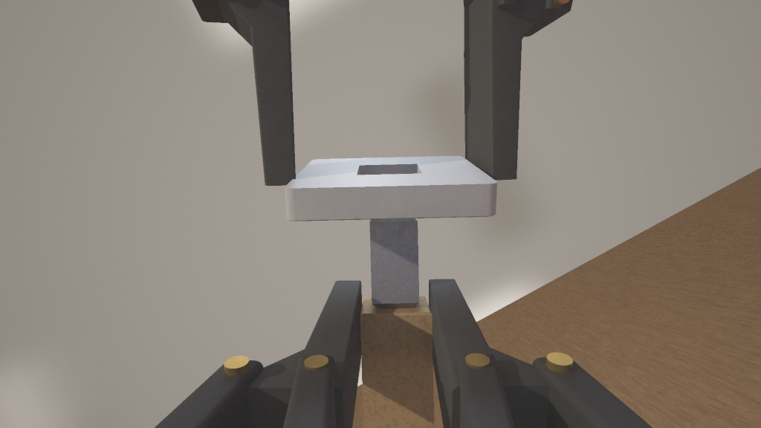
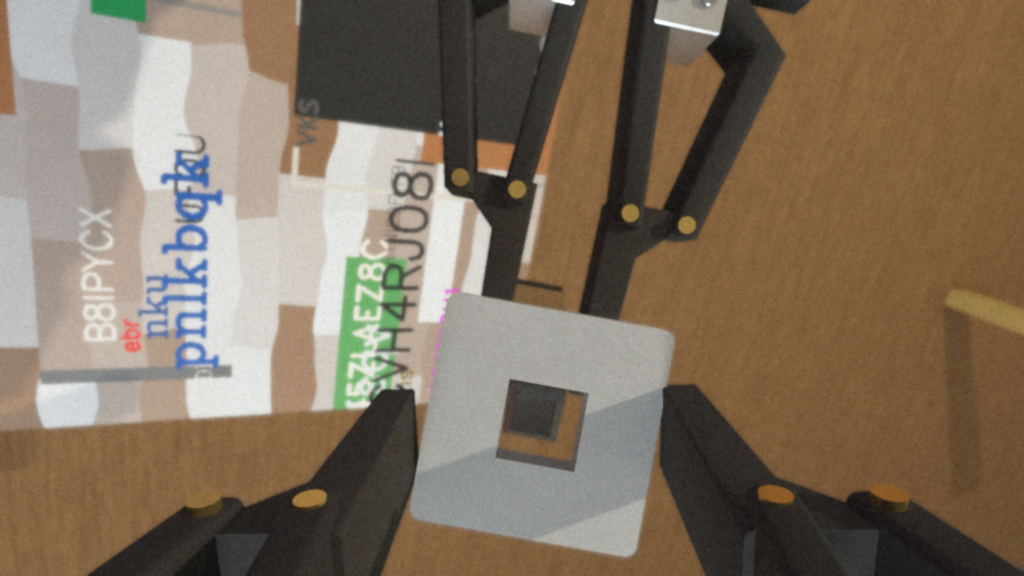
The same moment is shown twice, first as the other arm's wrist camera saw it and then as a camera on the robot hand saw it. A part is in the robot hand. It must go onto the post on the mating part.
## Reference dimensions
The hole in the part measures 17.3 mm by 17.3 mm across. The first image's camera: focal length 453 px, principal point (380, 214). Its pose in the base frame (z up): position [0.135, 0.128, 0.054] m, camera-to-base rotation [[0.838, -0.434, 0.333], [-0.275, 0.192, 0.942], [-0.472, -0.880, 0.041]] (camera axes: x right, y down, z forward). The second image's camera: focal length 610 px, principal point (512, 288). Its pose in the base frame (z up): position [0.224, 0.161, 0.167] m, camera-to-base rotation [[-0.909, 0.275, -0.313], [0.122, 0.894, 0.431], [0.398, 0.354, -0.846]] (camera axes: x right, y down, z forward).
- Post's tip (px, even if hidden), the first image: (392, 213)
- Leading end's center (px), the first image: (389, 196)
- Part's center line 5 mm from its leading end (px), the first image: (388, 179)
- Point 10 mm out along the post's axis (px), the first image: (392, 178)
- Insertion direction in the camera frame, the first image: [0.03, 1.00, 0.06]
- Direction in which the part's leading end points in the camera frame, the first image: [0.02, 0.97, 0.25]
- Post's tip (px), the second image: (534, 415)
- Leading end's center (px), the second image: (540, 417)
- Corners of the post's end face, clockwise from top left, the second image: (518, 393), (557, 401), (549, 437), (511, 430)
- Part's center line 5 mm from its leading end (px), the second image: (541, 422)
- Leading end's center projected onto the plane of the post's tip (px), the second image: (539, 408)
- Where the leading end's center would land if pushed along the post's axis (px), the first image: (389, 213)

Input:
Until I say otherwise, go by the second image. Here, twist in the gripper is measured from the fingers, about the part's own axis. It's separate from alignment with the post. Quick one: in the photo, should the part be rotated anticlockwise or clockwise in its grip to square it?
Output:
It should be rotated anticlockwise in its grip.

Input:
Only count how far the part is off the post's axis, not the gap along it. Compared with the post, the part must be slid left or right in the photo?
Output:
Left

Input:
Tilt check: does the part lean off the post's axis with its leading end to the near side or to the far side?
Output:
Far side

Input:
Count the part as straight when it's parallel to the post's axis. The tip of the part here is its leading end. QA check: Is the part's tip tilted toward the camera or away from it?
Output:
The tip is tilted 11.0° away from the camera.

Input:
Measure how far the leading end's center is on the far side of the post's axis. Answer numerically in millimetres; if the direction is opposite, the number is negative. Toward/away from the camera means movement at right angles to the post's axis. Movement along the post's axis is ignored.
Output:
-1.9

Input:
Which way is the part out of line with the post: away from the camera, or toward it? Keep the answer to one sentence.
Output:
It is out of line toward the camera.

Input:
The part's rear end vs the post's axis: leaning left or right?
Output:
Right

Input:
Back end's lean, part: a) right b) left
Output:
a
